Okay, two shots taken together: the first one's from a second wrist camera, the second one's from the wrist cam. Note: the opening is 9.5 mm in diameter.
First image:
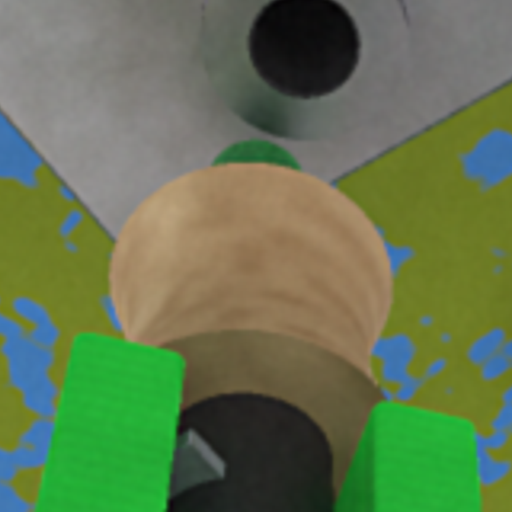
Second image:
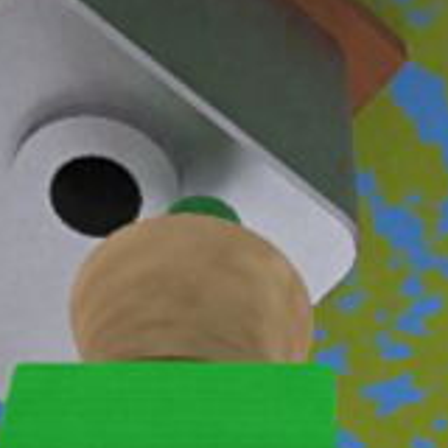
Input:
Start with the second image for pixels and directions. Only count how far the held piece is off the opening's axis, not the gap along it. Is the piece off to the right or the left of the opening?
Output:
It's off to the right.

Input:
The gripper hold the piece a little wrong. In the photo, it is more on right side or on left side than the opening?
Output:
Right side
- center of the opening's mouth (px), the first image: [304, 46]
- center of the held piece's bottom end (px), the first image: [256, 181]
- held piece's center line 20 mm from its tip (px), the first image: [251, 303]
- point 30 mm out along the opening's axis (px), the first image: [294, 226]
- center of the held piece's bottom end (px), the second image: [202, 231]
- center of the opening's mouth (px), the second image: [95, 197]
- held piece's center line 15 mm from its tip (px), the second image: [193, 307]
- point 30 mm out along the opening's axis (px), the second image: [62, 361]
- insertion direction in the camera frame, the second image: [0.00, -0.71, 0.70]
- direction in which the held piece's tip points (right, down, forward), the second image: [0.01, -0.70, 0.72]
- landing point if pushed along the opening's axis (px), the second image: [204, 208]
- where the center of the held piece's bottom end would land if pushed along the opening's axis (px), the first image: [258, 155]

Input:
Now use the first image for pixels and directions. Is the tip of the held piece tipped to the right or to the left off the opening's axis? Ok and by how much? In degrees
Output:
2° left

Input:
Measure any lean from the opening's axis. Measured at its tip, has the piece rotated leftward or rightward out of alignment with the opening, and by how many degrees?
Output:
Leftward, 2°

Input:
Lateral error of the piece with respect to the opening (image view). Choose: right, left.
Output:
Left
